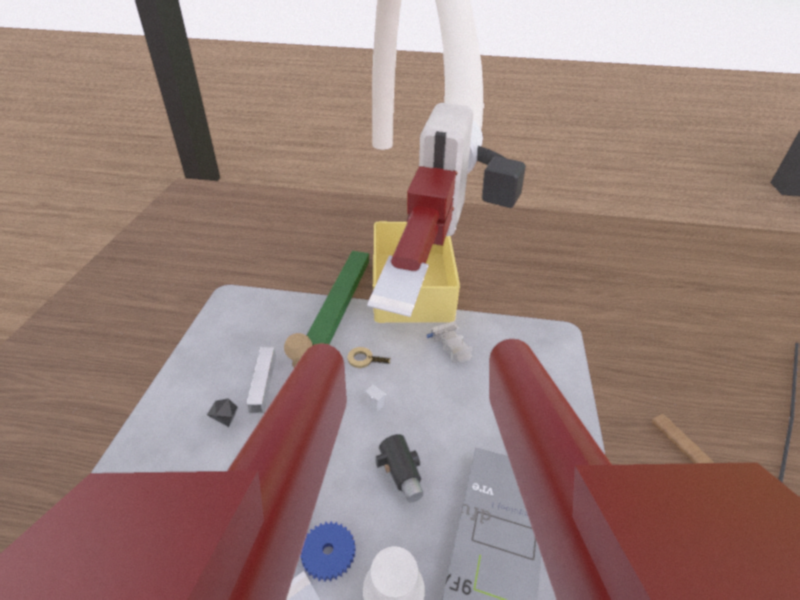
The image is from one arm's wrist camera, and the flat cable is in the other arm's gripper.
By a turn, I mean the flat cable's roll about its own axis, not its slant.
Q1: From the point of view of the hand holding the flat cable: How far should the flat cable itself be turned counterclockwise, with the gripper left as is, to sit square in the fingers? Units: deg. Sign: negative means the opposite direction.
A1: -4
